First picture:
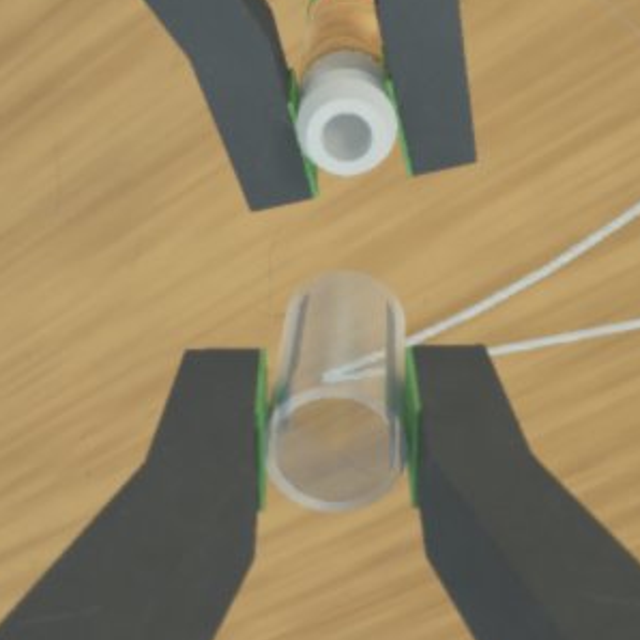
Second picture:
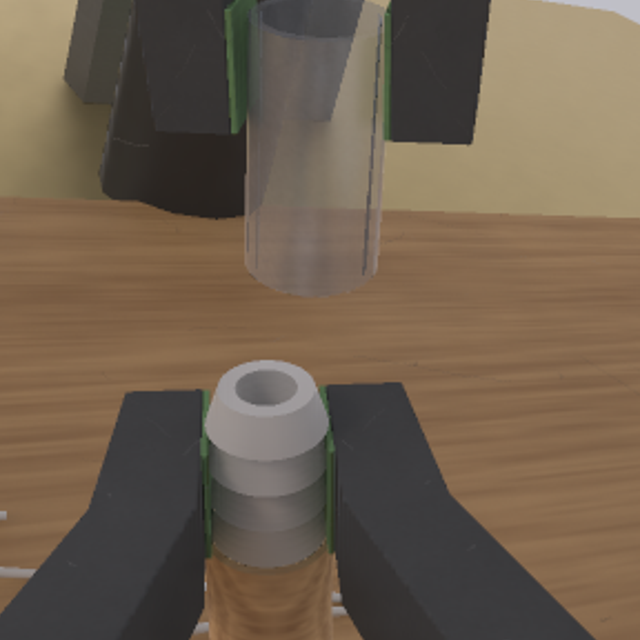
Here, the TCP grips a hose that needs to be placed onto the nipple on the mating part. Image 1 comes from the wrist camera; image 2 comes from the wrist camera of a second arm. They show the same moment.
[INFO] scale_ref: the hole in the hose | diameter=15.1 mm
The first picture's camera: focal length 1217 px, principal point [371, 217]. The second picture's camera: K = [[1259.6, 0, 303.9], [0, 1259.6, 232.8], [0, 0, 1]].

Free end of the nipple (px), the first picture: [346, 137]
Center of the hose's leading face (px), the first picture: [345, 324]
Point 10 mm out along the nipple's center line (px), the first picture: [346, 160]
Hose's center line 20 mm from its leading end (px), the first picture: [339, 390]
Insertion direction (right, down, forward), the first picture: [-0.02, -0.37, 0.93]
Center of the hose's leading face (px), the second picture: [311, 263]
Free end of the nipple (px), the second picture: [266, 387]
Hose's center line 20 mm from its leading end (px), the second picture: [316, 129]
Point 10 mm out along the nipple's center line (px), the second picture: [264, 314]
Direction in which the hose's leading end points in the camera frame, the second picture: [-0.03, 0.88, 0.48]
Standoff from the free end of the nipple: 0.5 mm
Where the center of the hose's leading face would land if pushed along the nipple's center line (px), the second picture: [311, 266]
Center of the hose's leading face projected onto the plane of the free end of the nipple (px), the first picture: [345, 323]

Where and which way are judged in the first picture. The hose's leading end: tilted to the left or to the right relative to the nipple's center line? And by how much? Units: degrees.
2° right

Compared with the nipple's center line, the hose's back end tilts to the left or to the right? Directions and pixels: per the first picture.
Left

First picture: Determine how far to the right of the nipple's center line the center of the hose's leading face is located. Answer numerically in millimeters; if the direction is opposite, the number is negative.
-0.1

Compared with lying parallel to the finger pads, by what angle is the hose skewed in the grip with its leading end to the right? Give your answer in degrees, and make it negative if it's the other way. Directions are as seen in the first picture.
3

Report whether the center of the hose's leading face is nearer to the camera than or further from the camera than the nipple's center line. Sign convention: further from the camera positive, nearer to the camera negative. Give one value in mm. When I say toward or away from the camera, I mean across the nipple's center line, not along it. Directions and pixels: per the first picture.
29.3

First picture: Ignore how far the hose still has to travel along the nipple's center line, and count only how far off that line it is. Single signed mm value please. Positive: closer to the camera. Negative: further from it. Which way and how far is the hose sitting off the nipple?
-29.3
